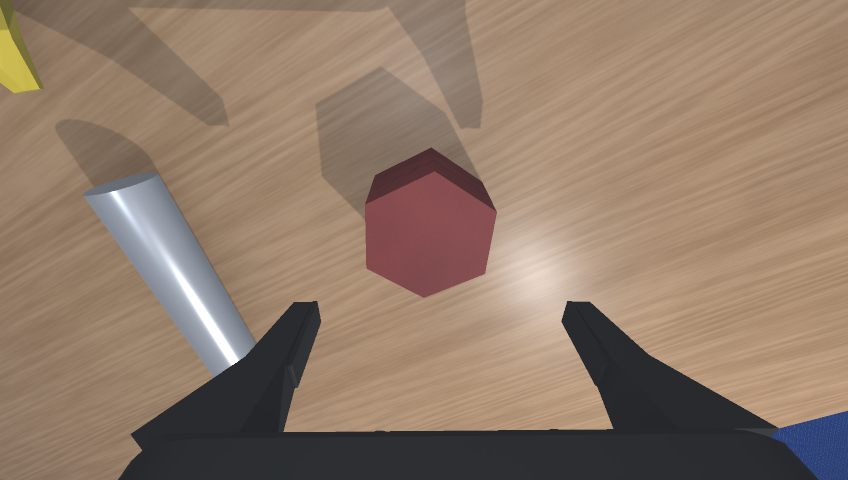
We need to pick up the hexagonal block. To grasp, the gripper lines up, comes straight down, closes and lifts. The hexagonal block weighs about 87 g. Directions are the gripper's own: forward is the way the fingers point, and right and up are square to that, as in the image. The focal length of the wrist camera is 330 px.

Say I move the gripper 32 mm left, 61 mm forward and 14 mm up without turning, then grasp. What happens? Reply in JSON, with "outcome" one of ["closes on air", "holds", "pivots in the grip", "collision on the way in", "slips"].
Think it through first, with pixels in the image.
Open fingertips: (283, 210) and (462, 211)
Their height above the table: 5 mm
Way in: a finger hits the hexagonal block at (471, 250).
Answer: {"outcome": "collision on the way in"}

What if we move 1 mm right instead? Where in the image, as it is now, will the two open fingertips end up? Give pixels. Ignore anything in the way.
(322, 311) and (566, 310)

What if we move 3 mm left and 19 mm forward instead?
(323, 281) and (540, 281)

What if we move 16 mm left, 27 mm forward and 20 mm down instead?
(306, 304) and (499, 304)

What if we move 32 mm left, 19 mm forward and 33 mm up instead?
(235, 210) and (482, 211)
